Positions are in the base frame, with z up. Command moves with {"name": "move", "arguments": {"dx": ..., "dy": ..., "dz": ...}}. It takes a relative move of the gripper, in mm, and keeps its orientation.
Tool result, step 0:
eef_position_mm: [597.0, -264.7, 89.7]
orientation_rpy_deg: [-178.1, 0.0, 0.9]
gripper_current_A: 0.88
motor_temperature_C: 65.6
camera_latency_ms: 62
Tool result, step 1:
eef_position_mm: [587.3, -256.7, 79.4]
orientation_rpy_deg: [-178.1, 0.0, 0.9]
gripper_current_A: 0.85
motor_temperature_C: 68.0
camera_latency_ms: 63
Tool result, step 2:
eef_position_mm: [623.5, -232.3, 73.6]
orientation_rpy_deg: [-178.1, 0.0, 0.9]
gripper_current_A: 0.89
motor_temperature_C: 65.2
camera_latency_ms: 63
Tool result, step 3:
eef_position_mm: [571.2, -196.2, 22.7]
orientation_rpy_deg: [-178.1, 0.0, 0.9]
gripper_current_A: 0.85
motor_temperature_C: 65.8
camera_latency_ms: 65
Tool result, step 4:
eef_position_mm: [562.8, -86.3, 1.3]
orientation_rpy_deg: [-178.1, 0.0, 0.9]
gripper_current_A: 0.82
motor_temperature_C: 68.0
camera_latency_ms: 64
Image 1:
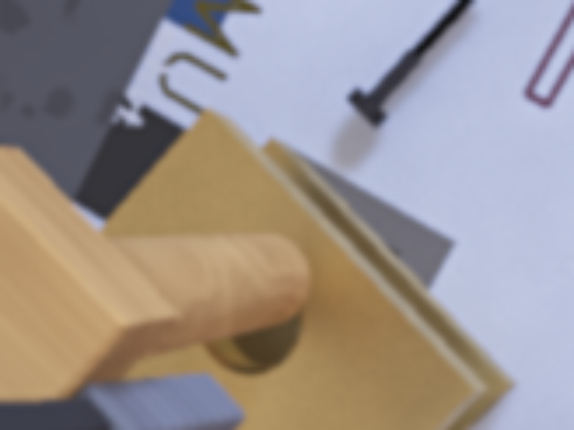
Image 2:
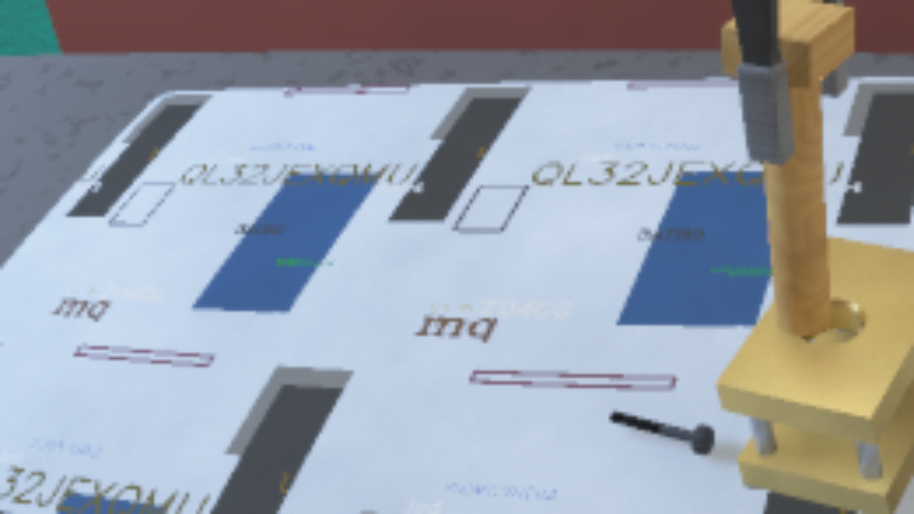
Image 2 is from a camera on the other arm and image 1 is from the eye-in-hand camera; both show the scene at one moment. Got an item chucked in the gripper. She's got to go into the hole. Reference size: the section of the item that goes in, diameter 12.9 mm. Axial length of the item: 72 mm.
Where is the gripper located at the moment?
[562.8, -86.3, 1.3]
